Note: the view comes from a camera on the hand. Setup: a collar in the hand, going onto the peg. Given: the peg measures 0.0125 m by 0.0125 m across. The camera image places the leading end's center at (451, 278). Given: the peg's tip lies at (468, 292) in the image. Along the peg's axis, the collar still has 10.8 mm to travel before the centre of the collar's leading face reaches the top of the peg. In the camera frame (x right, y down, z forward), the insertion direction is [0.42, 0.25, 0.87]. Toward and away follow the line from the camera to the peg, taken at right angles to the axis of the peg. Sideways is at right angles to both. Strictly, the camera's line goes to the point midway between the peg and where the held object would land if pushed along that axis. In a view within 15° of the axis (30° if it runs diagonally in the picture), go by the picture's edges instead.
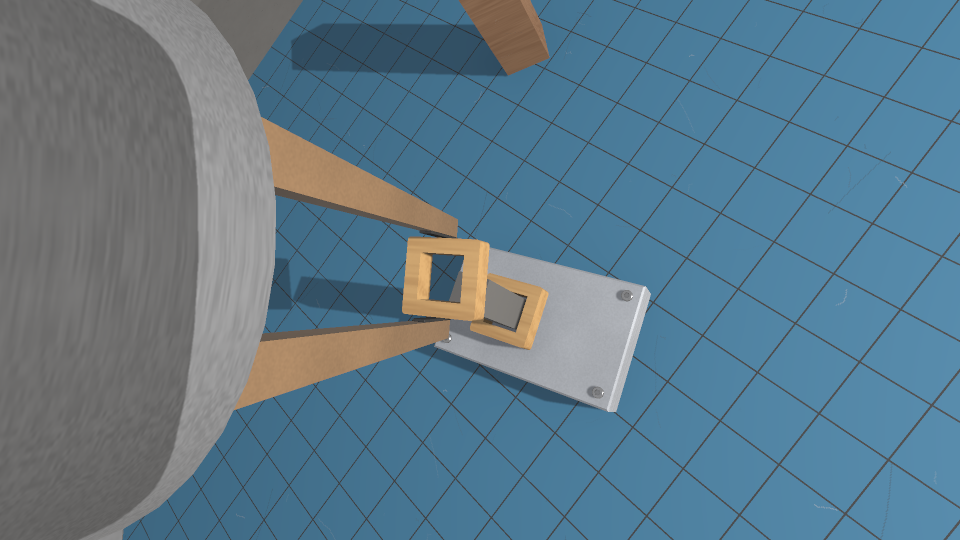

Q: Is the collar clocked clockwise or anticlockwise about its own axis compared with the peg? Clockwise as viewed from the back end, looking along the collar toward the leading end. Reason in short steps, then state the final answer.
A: Across its leading end, its midline runs from (448, 316) to (454, 240)
Matched to the peg, that would run from (441, 314) to (461, 241)
So it's rolled about 11° anticlockwise
Answer: anticlockwise

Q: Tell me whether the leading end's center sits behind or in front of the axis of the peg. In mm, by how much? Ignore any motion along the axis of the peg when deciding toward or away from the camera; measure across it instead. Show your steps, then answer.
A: Leading end at (451, 278), peg at (468, 292)
Gap along the axis ≈ 10.8 mm
Pushed straight on, it lands at (465, 285)
Its miss has a component of 5.0 px away from the viewer
Scale that way ≈ 2.52 px/mm
Offset = 5.0 / 2.52 = 2.0 mm
Answer: 2.0 mm behind

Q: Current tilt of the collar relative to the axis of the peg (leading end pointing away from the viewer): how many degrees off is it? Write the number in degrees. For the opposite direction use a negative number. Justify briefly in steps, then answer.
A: Leading end at (451, 278)
10 mm back along its center line: (438, 277)
If it were straight, that would be at (436, 271)
The difference has a component of 4.0 px toward the viewer
At about 2.7 px/mm, that's 4.0 / 2.7 = 1.5 mm
Its back end leans asin(1.5 / 10) = 9° that way, so its leading end points away from the viewer
Answer: +9

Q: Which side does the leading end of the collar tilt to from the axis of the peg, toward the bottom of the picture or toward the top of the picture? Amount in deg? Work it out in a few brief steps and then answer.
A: Leading end at (451, 278)
10 mm back along its center line: (438, 277)
If it were straight, that would be at (436, 271)
The difference has a component of 4.7 px toward the bottom of the picture
At about 3.2 px/mm, that's 4.7 / 3.2 = 1.5 mm
Its back end leans asin(1.5 / 10) = 9° that way, so its leading end points toward the top of the picture
Answer: 9 deg up

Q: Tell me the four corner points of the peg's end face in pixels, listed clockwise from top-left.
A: (459, 270), (489, 279), (477, 314), (447, 304)

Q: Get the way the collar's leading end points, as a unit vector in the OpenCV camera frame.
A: [0.35, 0.06, 0.93]
